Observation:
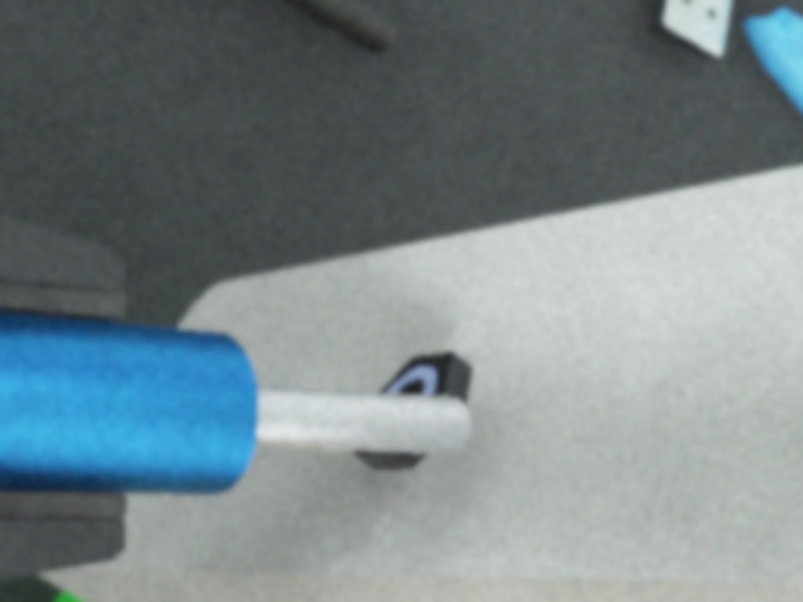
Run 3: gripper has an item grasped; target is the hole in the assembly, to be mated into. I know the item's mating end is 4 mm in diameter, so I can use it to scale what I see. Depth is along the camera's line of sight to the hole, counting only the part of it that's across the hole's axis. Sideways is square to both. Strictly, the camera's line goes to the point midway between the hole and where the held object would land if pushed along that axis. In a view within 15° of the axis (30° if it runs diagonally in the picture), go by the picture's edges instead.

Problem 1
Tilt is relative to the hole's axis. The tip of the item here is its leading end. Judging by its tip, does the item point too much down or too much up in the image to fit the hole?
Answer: up
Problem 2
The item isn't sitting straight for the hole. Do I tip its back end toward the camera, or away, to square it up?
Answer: Away
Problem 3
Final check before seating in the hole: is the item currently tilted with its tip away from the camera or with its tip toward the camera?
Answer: It is tilted with its tip 16° away from the camera.
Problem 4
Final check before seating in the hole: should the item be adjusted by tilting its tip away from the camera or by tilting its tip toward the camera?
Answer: It should be adjusted by tilting its tip 16° toward the camera.
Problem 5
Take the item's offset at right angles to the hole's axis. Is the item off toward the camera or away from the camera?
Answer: toward the camera
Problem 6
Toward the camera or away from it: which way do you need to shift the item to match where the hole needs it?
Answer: Away
